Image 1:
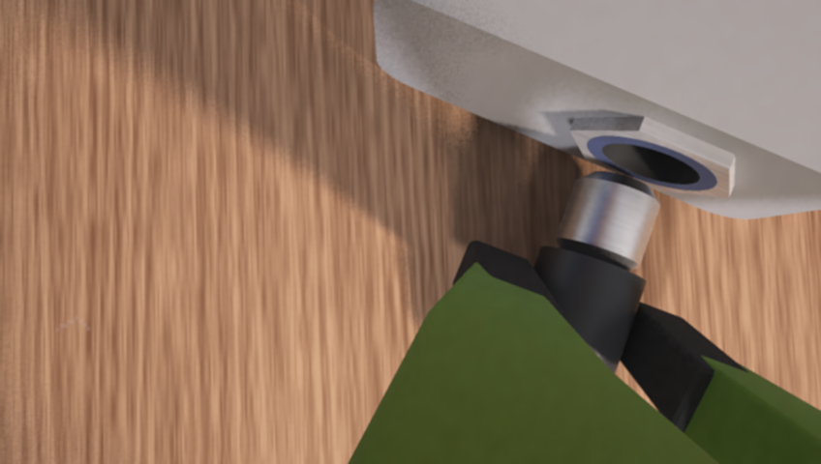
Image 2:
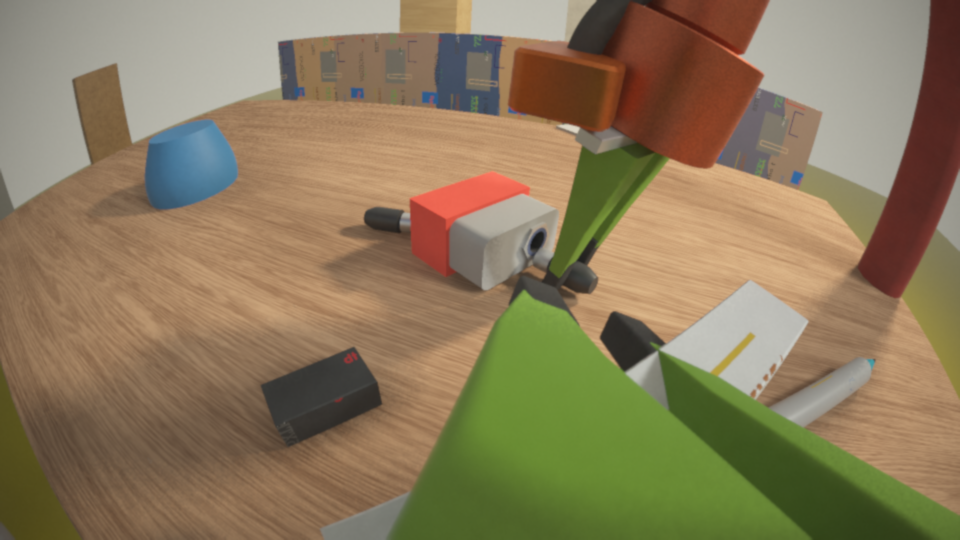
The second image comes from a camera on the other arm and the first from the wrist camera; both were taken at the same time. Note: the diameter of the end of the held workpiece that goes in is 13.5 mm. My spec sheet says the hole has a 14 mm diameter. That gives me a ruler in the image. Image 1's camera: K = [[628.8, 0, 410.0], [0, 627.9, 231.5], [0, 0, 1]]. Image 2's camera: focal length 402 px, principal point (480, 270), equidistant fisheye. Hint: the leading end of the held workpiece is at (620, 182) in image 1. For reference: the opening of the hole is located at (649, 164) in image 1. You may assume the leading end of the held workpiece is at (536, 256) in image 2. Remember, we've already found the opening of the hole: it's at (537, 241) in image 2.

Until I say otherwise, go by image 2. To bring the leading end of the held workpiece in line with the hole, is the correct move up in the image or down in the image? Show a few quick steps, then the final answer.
Tip at (536, 256), hole at (537, 241)
Gap along the axis ≈ 1.4 mm
Pushed straight in, it lands at (535, 255)
Its miss has a component of 12.8 px down in the image
Scale that way ≈ 1.65 px/mm
Offset = 12.8 / 1.65 = 7.8 mm
Final answer: up

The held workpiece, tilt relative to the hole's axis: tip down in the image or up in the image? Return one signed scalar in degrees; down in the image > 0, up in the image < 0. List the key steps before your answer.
Tip at (536, 256)
30 mm back along its center line: (578, 277)
If it were straight, that would be at (576, 278)
The difference has a component of 1.6 px up in the image
At about 1.73 px/mm, that's 1.6 / 1.73 = 0.9 mm
Its rear end leans asin(0.9 / 30) = 2° that way, so its tip points down in the image
Final answer: 2

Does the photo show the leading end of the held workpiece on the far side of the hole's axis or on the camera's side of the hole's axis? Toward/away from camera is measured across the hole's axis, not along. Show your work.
Image 2: tip at (536, 256), hole at (537, 241)
Image 1: tip at (620, 182), hole at (649, 164)
Let g be the gap along the axis, d the offset away from image 2's camera, and s the offset downward in image 2
s ≈ 7.8 mm
In image 2 it looks 4.0 mm out along the axis: 0.87 g + 0.49 d - 0.01 s = 4.0
In image 1 it looks -3.0 mm across the axis (right is positive): 0.58 d - 0.81 s = -3.0
Solving: g = 1.5 mm, d = 5.7 mm
Final answer: far side

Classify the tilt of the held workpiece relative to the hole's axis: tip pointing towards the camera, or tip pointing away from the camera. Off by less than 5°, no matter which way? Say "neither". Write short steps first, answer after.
If it were straight, the held workpiece would be seen about 62° from end-on
It's seen about 63° from end-on
Its rear end leans 63 - 62 = 1° away from the camera, so its tip points towards the camera
Final answer: neither
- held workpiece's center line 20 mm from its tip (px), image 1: (579, 300)
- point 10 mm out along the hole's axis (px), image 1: (624, 227)
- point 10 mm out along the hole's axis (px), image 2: (550, 248)
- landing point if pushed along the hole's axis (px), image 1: (624, 174)
